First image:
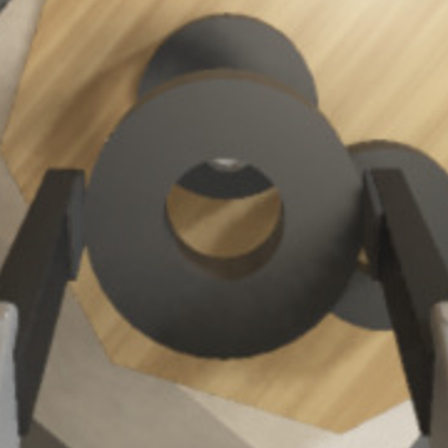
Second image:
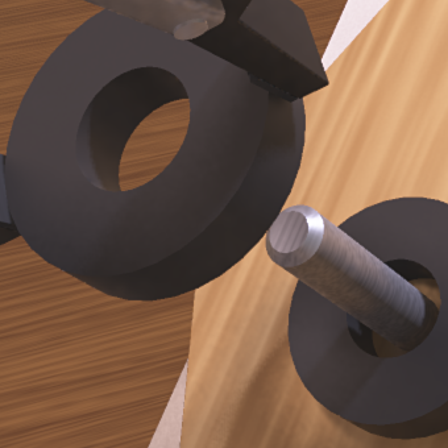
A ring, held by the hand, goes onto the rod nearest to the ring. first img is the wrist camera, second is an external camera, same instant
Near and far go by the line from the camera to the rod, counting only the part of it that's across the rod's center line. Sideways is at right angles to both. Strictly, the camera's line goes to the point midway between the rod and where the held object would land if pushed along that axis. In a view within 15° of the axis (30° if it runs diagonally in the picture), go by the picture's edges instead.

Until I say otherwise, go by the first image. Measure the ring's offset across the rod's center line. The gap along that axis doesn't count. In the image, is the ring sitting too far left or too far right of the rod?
Left

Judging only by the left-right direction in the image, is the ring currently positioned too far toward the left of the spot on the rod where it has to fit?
Yes

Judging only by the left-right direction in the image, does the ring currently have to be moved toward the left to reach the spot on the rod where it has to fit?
No

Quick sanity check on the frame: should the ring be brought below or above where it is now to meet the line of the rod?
Above

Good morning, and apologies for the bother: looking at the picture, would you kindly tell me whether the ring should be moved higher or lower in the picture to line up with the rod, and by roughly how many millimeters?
Higher, by 1 mm
